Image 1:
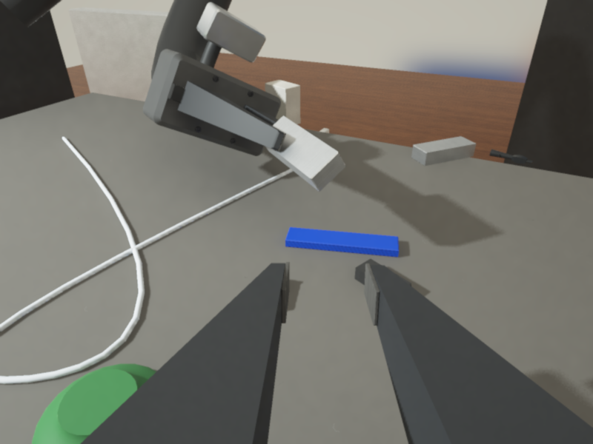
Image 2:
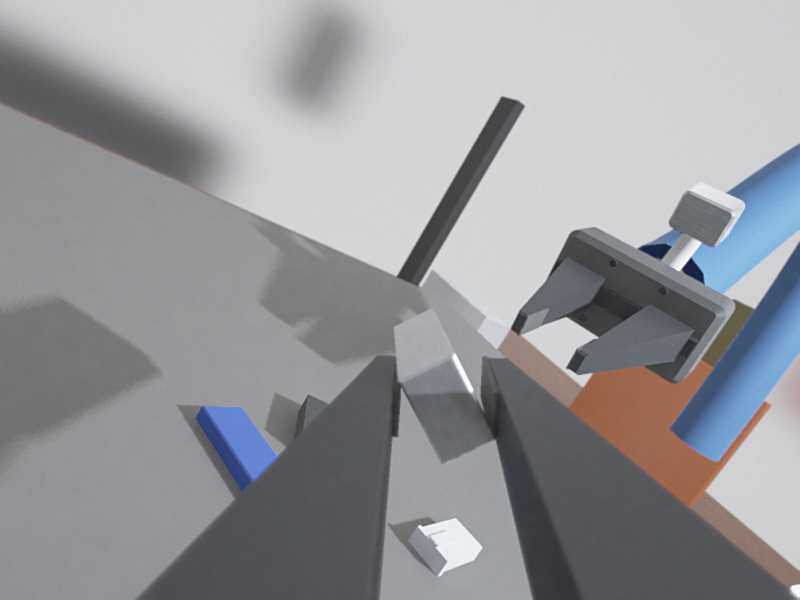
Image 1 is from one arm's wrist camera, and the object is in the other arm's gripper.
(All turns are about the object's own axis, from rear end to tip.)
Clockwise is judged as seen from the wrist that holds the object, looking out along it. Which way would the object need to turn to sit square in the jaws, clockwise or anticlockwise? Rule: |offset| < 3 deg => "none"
clockwise
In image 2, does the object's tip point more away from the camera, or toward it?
away
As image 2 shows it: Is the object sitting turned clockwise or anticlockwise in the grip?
anticlockwise
